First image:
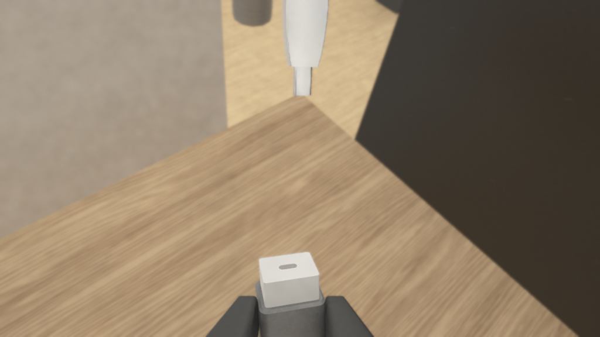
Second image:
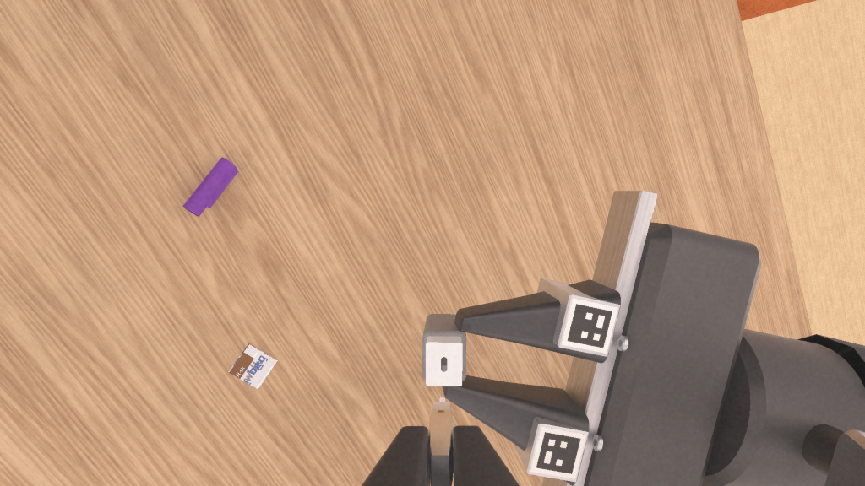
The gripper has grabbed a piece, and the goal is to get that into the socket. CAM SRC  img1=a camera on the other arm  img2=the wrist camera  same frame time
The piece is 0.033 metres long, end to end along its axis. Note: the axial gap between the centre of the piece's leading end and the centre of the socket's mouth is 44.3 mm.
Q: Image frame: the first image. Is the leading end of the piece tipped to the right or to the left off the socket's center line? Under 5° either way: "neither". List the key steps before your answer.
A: Leading end at [301, 95]
10 mm back along its center line: [303, 48]
If it were straight, that would be at [300, 48]
The difference has a component of 2.8 px to the right
At about 4.59 px/mm, that's 2.8 / 4.59 = 0.6 mm
Its rear end leans asin(0.6 / 10) = 3° that way, so its leading end points to the left
So: neither
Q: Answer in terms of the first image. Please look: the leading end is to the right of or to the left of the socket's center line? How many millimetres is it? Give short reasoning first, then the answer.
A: Leading end at [301, 95], socket at [287, 266]
Gap along the axis ≈ 44.3 mm
Pushed straight in, it lands at [305, 264]
Its miss has a component of 17.9 px to the right
Scale that way ≈ 3.8 px/mm
Offset = 17.9 / 3.8 = 4.7 mm
So: 4.7 mm right
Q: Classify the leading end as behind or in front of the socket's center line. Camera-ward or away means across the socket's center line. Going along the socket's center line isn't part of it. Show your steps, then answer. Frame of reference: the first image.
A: The first image: leading end at [301, 95], socket at [287, 266]
The second image: leading end at [442, 406], socket at [444, 364]
Let g be the gap along the axis, d the offset away from the first image's camera, and s the offset to the right in the first image
s ≈ 4.7 mm
In the first image it looks 37.3 mm out along the axis: 0.84 g + 0.55 d - 0.02 s = 37.3
In the second image it looks 0.1 mm across the axis (right is positive): -0.99 d + 0.15 s = 0.1
Solving: g = 44.1 mm, d = 0.6 mm
So: behind
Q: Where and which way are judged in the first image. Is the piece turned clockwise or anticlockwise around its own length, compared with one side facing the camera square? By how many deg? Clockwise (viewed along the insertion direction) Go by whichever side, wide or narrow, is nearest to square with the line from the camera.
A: 14° anticlockwise
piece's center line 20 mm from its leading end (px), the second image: [441, 441]
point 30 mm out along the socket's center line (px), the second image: [442, 401]
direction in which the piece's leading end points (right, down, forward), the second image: [0.03, -0.03, 1.00]
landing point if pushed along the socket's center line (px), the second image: [444, 349]
